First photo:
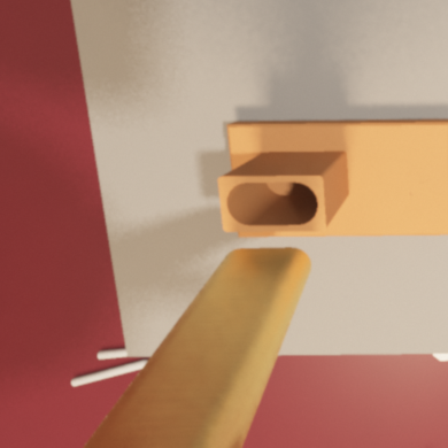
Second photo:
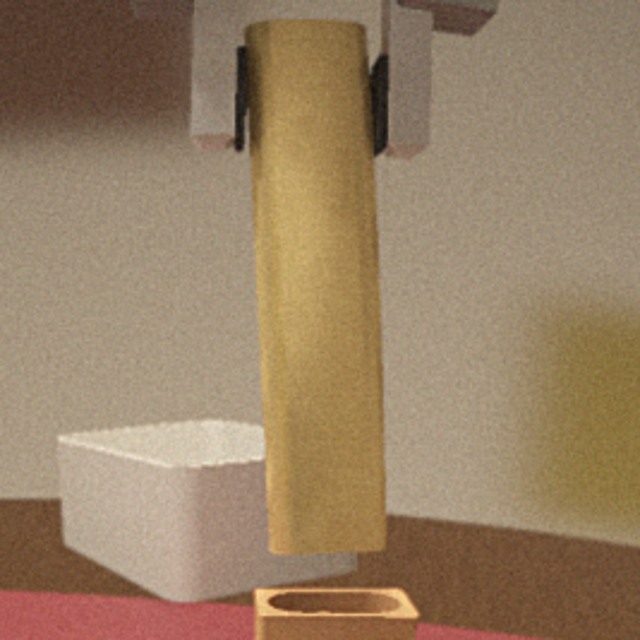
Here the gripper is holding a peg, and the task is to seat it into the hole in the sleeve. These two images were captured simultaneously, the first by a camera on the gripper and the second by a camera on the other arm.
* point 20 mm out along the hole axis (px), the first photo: (243, 229)
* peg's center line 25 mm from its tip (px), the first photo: (236, 320)

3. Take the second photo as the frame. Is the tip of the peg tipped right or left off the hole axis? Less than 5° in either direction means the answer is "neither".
neither

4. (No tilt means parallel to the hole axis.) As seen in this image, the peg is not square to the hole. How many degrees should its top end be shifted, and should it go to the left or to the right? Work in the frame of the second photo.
3.9 degrees, to the right

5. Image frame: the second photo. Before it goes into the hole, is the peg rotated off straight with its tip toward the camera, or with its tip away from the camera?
It's rotated with its tip toward the camera.
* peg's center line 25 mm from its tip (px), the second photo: (323, 413)

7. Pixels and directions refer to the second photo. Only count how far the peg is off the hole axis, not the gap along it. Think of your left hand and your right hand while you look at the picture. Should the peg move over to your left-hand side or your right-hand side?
It should move over to the right-hand side.

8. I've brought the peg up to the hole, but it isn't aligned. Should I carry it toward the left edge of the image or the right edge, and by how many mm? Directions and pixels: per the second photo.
The right edge, 1.5 mm
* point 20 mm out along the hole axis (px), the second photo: (339, 487)
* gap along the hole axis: 5.8 mm
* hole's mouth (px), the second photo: (334, 601)

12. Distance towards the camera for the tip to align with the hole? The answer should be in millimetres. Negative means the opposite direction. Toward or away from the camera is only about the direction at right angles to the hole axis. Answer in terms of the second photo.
+14.2

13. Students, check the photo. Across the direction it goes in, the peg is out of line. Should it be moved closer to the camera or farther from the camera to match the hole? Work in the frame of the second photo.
Closer
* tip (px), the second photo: (328, 547)
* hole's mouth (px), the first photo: (272, 204)
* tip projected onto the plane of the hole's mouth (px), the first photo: (274, 256)
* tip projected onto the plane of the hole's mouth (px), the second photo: (327, 577)
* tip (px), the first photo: (267, 265)
